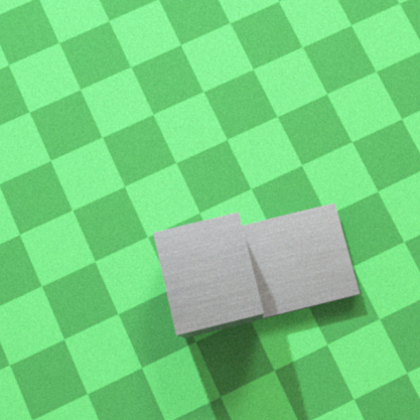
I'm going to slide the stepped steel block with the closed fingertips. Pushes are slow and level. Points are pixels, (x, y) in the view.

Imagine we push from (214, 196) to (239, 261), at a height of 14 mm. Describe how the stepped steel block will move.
It slides, and turns clockwise by about 20° (seen from above).
